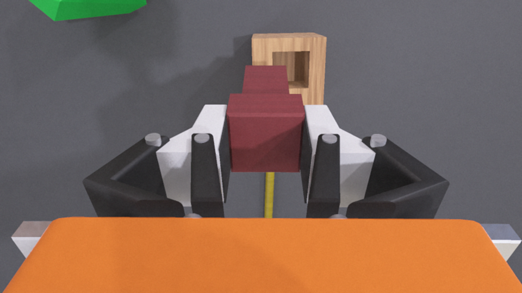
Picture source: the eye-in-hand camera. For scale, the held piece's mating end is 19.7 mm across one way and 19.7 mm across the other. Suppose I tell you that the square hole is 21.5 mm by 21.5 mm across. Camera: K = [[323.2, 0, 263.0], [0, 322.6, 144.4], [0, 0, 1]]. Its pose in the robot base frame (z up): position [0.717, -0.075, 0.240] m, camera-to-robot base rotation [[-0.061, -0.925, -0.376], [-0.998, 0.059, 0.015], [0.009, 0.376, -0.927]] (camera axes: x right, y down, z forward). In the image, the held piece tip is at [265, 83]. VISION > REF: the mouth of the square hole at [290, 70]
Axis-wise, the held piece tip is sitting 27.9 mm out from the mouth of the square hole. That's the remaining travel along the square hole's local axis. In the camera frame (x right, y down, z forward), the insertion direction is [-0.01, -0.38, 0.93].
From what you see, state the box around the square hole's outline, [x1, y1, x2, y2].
[272, 50, 309, 89]

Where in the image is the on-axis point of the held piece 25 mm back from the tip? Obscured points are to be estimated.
[265, 108]

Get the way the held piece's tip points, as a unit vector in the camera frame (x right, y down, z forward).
[0.01, -0.59, 0.81]

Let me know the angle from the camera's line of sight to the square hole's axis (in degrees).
10 deg

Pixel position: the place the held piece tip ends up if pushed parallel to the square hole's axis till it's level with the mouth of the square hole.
[265, 74]

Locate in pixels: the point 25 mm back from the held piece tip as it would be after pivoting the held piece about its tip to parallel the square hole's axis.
[266, 95]

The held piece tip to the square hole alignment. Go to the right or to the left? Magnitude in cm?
right, 1.5 cm

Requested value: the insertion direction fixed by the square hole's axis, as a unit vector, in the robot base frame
[0.00, 0.00, -1.00]

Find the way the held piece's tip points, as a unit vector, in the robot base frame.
[0.24, -0.03, -0.97]

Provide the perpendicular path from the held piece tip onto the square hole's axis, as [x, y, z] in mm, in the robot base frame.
[1.4, -15.1, 0.0]

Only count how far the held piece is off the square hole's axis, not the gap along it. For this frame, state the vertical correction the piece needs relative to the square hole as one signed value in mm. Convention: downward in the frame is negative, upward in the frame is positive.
+2 mm

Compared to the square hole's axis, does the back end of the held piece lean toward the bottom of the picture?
yes

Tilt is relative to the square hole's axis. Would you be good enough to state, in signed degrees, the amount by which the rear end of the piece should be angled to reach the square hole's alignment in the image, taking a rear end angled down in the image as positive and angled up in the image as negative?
-14°

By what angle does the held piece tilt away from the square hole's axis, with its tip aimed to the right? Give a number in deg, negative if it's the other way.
1
